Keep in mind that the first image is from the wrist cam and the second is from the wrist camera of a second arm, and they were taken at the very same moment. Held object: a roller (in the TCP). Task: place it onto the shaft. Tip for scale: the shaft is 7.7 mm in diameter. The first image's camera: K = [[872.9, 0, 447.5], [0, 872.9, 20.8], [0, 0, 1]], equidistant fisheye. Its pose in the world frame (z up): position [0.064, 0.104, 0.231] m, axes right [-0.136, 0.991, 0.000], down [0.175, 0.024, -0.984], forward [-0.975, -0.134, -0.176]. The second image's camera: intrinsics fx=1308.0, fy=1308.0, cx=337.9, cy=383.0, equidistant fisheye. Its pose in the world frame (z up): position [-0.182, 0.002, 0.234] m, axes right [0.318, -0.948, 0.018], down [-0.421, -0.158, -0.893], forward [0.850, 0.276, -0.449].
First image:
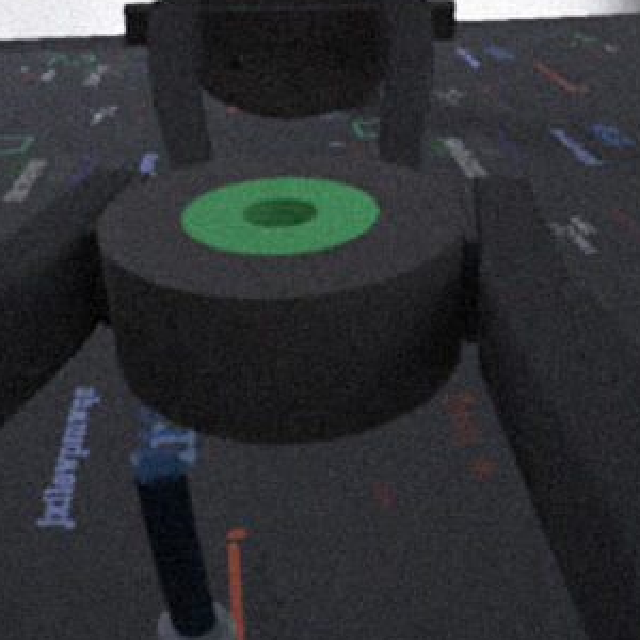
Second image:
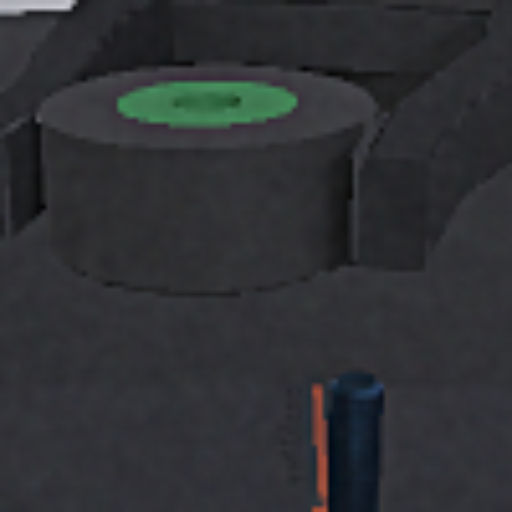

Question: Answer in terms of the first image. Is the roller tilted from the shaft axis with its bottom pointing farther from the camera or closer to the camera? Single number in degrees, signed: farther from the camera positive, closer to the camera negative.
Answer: 0
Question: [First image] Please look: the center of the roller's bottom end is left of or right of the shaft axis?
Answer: Right
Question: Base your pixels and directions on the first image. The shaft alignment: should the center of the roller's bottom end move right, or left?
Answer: Left
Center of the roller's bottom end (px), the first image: [290, 345]
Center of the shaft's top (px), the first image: [157, 464]
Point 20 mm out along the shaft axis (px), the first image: [135, 346]
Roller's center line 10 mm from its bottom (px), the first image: [284, 276]
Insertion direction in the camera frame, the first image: [0.00, 0.98, 0.18]
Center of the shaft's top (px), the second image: [356, 380]
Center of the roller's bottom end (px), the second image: [209, 234]
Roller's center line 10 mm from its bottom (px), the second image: [207, 164]
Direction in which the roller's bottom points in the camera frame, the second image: [-0.02, 0.89, 0.45]
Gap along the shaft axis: 20.8 mm
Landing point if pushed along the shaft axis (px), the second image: [212, 371]
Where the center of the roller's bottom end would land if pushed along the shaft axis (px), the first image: [302, 468]
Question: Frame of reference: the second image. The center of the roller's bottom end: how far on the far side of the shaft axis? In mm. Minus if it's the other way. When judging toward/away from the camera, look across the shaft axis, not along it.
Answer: 2.9
